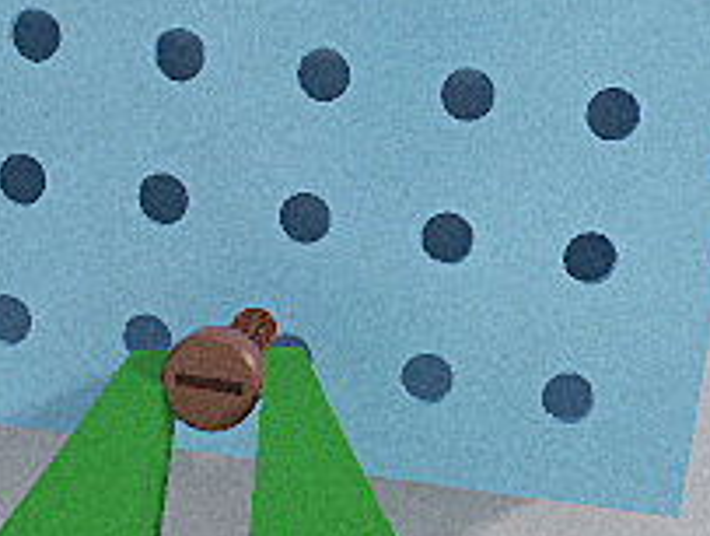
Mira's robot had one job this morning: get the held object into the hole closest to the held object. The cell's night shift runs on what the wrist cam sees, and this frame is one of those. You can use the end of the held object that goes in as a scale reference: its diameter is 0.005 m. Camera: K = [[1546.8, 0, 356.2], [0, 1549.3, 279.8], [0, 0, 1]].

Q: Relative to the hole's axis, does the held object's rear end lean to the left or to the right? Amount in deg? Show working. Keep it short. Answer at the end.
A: Tip at (255, 328)
20 mm back along its center line: (222, 368)
If it were straight, that would be at (235, 365)
The difference has a component of 14.0 px to the left
At about 10.24 px/mm, that's 14.0 / 10.24 = 1.4 mm
Its rear end leans asin(1.4 / 20) = 4° that way, so its tip points to the right
Answer: left, 4°

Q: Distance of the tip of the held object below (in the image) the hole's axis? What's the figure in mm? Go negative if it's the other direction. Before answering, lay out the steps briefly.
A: Tip at (255, 328), hole at (286, 359)
Gap along the axis ≈ 5.4 mm
Pushed straight in, it lands at (259, 320)
Its miss has a component of 39.4 px toward the top of the picture
Scale that way ≈ 8.65 px/mm
Offset = 39.4 / 8.65 = 4.6 mm
Answer: -4.6
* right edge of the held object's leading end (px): (276, 329)
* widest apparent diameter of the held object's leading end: 44 px
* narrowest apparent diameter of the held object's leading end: 42 px
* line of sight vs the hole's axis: 12°
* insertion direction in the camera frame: [0.03, -0.15, 0.99]
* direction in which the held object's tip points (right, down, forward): [0.10, -0.16, 0.98]
